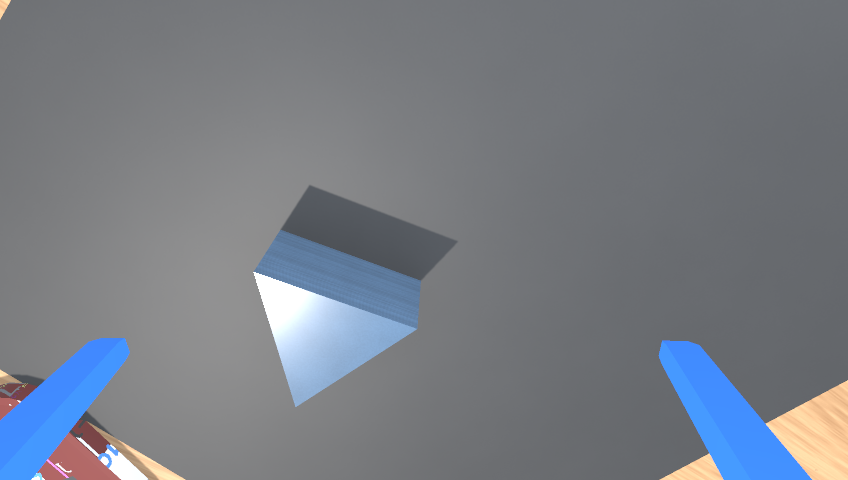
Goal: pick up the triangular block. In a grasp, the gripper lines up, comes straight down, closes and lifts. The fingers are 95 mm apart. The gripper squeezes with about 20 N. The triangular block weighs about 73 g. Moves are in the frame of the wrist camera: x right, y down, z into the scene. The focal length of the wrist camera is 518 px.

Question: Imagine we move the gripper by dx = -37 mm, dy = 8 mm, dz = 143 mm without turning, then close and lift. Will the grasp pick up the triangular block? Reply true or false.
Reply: true

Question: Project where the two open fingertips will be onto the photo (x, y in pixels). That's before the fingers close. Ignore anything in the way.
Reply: (224, 300) and (433, 300)

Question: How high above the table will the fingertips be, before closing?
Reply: 15 mm

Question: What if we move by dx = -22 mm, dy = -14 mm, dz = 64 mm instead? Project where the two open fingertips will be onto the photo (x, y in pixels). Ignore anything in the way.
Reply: (176, 258) and (489, 257)

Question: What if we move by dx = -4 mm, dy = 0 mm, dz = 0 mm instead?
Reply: (104, 345) and (636, 348)
